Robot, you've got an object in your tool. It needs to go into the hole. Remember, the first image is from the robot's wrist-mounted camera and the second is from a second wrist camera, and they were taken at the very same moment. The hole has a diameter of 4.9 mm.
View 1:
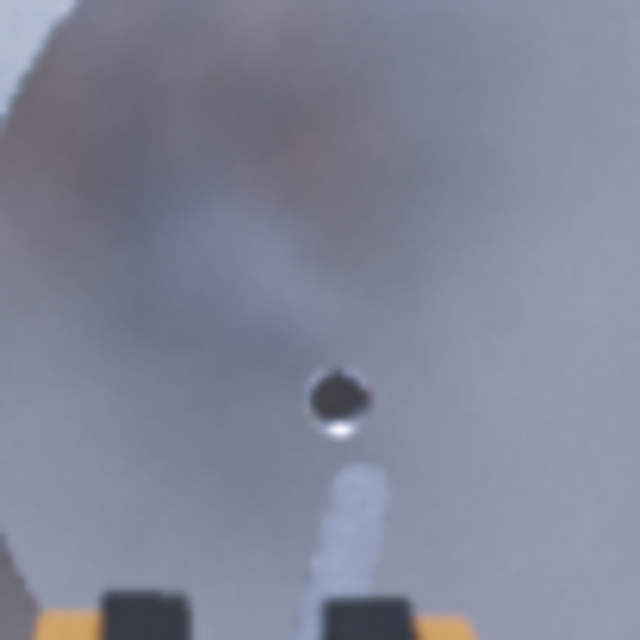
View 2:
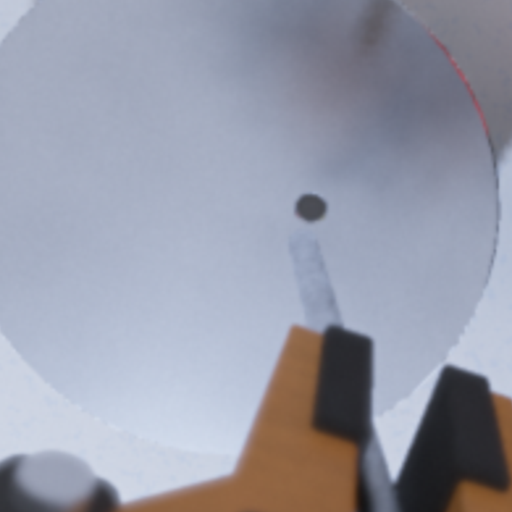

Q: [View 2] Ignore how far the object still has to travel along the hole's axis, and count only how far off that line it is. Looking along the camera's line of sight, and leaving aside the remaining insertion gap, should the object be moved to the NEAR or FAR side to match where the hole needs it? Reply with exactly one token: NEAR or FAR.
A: FAR

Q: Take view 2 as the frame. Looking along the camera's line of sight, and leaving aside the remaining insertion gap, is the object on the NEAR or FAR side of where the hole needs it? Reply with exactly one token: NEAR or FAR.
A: NEAR

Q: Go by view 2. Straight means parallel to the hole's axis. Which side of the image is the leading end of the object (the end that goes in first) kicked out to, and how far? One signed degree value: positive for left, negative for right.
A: 13°
